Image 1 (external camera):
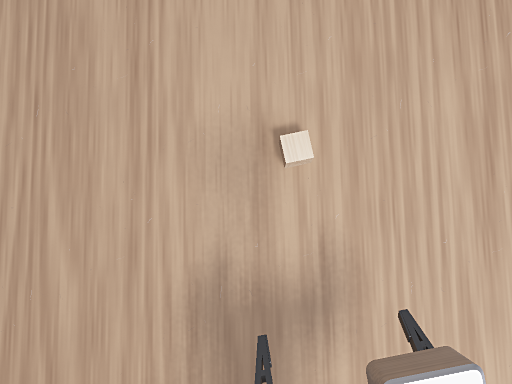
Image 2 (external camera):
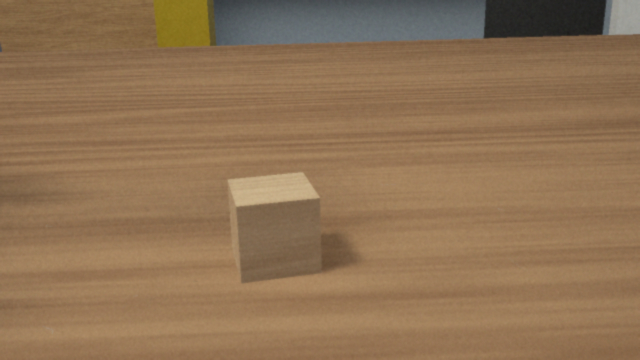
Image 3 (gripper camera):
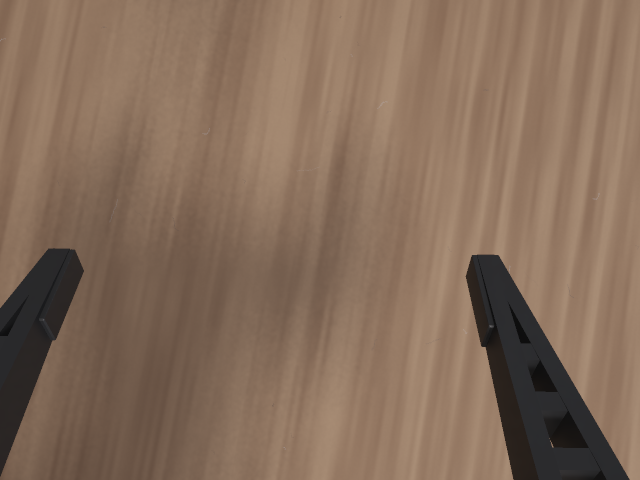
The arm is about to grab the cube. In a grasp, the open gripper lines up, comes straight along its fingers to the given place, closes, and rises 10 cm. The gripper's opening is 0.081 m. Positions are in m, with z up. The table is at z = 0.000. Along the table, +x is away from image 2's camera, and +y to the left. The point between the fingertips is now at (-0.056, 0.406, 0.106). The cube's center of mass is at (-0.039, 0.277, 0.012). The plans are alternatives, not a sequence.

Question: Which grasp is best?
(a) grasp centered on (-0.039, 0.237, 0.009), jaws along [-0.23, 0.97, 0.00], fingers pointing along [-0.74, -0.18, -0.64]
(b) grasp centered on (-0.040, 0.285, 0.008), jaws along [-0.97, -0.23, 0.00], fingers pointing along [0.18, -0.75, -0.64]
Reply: (b)
